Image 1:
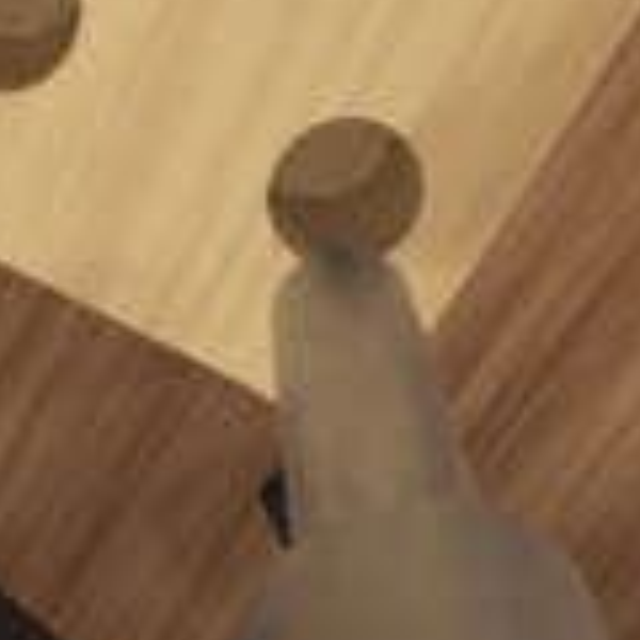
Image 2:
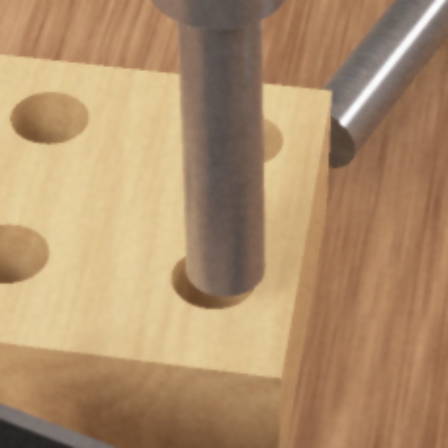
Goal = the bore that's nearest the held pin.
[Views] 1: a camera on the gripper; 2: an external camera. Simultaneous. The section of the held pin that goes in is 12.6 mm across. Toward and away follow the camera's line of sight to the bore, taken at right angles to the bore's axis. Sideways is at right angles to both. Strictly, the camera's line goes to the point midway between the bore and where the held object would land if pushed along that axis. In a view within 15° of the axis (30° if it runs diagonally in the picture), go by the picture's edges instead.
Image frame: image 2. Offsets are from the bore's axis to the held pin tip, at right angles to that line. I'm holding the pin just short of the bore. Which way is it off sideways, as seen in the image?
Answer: Right.
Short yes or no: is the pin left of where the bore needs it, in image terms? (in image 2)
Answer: No
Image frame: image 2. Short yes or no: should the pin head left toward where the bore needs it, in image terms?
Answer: Yes
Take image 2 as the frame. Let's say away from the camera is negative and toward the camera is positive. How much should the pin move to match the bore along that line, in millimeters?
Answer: -7.6 mm
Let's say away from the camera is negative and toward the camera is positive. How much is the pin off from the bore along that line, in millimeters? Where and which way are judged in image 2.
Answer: +7.6 mm
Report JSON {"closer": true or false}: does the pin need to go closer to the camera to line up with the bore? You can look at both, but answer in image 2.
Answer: {"closer": false}
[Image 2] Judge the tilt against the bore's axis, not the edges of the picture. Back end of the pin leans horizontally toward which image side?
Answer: Left
